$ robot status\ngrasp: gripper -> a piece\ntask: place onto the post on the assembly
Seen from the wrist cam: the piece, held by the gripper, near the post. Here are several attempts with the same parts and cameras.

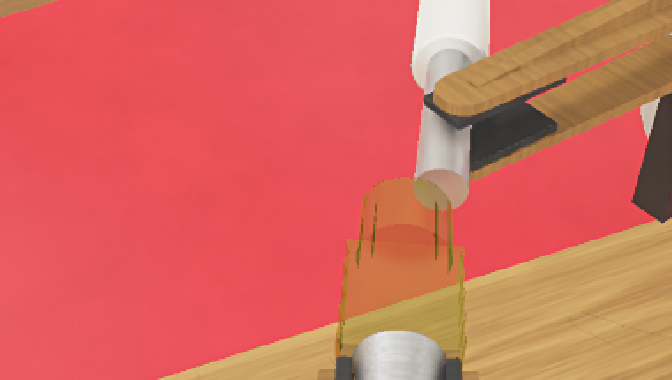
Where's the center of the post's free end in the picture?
(440, 190)
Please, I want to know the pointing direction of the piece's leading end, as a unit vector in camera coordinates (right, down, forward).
[0.06, -0.65, 0.76]

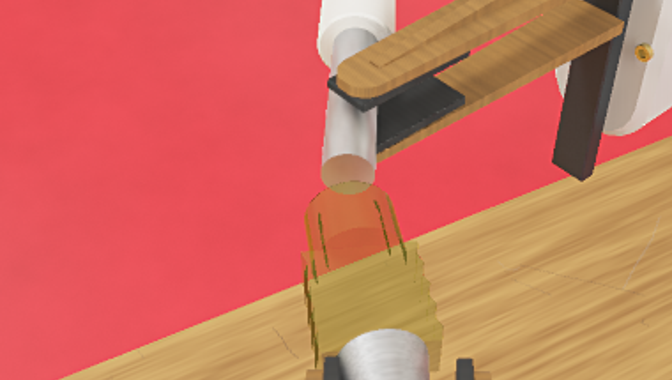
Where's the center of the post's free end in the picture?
(347, 174)
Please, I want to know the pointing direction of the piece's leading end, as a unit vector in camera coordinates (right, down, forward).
[-0.16, -0.62, 0.77]

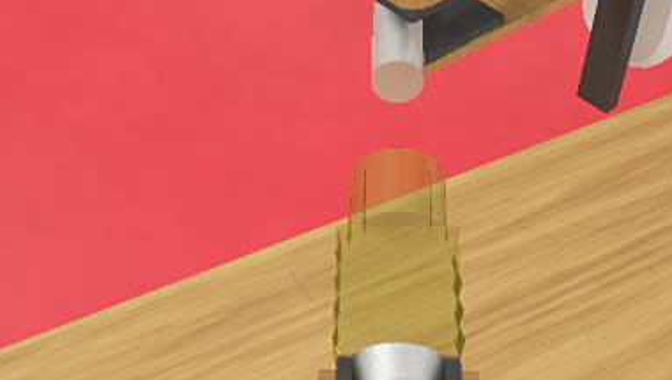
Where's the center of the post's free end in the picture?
(397, 82)
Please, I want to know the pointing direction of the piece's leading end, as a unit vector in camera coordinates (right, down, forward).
[0.02, -0.83, 0.56]
